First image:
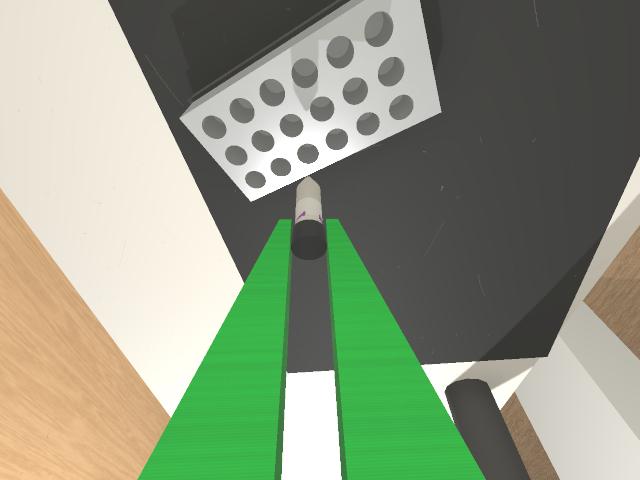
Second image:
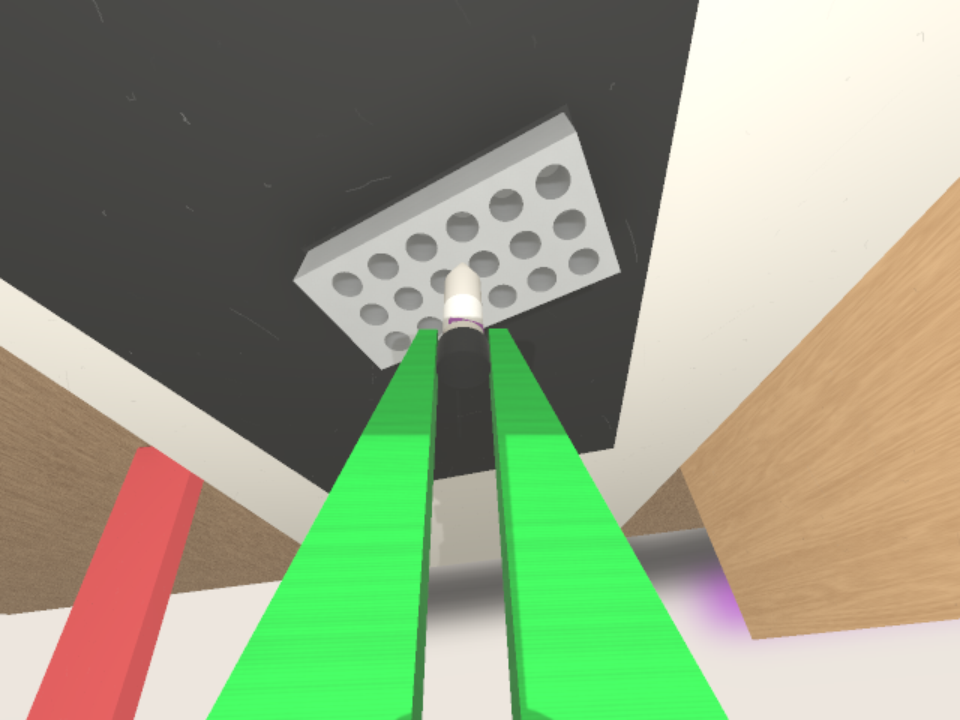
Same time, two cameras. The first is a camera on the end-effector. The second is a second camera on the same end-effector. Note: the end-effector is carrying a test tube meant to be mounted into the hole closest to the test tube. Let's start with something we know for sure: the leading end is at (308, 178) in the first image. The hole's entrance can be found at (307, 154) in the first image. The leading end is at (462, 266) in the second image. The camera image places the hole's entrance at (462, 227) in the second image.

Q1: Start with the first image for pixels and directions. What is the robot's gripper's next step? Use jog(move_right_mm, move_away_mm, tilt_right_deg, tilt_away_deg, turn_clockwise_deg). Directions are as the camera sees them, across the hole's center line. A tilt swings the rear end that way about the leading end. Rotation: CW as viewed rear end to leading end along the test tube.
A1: jog(-0.1, 0.4, 0, 0, 0)
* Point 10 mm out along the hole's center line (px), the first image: (308, 161)
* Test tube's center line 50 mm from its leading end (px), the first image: (308, 240)
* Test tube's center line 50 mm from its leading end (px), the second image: (463, 359)
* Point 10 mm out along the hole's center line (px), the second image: (462, 238)
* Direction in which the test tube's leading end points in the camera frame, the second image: [-0.03, -0.69, 0.72]
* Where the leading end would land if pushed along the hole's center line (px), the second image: (462, 228)
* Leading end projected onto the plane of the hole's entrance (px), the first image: (308, 153)
